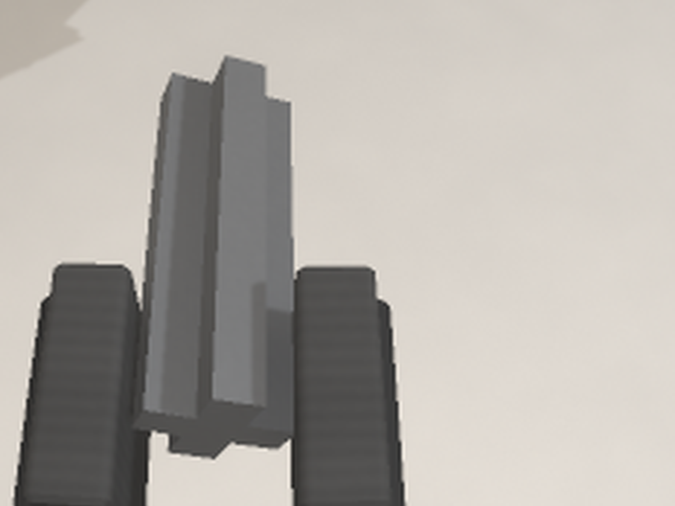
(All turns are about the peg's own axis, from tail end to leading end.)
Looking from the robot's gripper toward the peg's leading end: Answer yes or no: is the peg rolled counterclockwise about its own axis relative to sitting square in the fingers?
no
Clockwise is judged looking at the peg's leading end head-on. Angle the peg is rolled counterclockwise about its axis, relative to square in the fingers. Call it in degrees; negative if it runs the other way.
20
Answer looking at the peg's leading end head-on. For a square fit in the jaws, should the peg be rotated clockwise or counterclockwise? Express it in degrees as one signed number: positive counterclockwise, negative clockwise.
-20
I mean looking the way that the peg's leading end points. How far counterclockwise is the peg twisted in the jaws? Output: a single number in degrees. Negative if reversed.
-20
